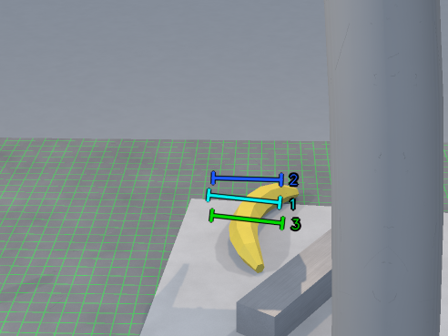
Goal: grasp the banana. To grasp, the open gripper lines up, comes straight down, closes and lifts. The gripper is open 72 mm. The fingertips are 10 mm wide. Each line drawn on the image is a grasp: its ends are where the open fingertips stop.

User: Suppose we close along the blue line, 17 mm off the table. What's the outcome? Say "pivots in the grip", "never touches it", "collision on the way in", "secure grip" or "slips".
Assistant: never touches it
